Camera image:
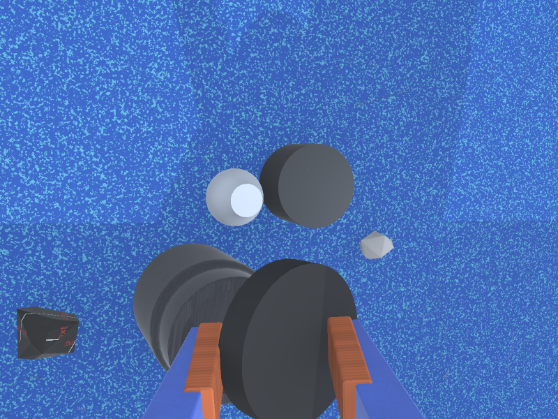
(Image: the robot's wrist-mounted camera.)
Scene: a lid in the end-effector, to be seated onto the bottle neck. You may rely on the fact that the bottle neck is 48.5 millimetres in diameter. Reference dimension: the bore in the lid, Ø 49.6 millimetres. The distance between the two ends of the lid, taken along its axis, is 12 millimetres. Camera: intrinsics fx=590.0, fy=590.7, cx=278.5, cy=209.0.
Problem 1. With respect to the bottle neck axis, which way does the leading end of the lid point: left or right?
Left

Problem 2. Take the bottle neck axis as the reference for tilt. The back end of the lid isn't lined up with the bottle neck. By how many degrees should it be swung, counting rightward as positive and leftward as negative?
-21°

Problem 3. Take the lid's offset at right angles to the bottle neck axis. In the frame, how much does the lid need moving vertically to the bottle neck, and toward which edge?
6.8 mm, toward the bottom edge

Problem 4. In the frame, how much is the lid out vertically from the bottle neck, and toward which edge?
6.8 mm, toward the top edge

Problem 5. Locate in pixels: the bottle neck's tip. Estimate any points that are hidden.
[233, 341]

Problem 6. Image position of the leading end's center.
[280, 337]

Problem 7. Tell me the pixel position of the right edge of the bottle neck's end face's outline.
[290, 333]

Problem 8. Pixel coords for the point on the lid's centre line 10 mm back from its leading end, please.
[301, 344]

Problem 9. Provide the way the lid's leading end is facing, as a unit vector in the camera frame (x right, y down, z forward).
[-0.69, -0.08, 0.72]

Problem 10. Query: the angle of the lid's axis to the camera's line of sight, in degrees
47

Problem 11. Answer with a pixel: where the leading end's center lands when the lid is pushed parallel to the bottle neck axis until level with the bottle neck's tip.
[258, 320]
